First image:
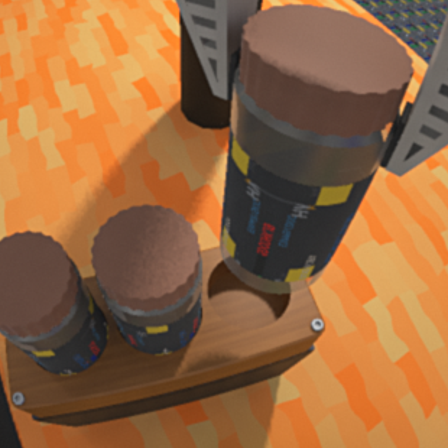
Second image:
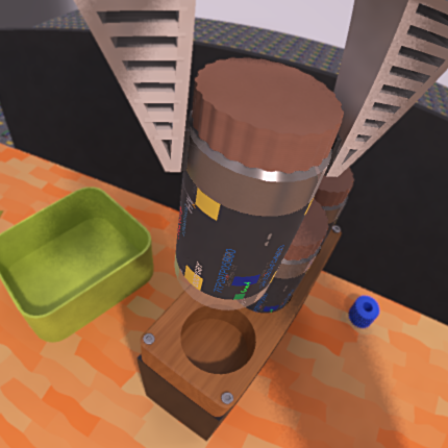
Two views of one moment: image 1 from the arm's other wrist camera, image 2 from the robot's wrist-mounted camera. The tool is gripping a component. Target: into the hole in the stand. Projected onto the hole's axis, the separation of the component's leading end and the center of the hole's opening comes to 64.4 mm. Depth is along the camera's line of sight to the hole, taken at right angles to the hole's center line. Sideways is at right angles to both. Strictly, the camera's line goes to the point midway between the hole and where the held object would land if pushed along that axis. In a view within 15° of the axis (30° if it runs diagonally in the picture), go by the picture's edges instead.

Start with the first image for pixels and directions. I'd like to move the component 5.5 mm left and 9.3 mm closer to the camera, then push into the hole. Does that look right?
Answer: No. That move goes the wrong way. Shift the component 5.5 mm left and 9.3 mm farther from the camera. Then slide it straight in.
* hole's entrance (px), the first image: (249, 289)
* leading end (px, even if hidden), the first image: (275, 245)
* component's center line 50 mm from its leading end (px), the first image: (301, 155)
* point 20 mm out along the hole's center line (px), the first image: (254, 272)
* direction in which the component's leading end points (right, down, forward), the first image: [0.00, 0.62, 0.78]
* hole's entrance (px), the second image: (218, 337)
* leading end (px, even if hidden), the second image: (223, 267)
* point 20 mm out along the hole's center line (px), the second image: (224, 324)
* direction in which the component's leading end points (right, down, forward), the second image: [0.00, 0.62, 0.78]
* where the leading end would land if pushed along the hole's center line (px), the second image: (205, 326)
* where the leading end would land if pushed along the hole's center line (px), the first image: (254, 307)
